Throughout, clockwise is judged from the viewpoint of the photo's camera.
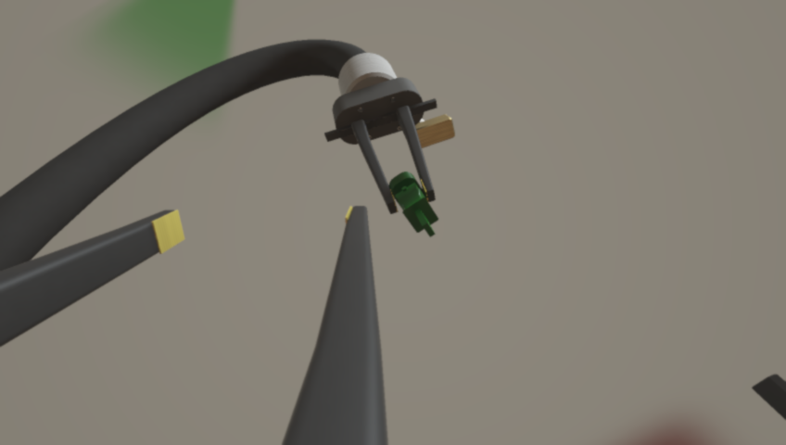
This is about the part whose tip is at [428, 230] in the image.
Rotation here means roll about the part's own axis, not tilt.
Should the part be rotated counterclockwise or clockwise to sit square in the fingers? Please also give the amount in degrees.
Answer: 17° clockwise
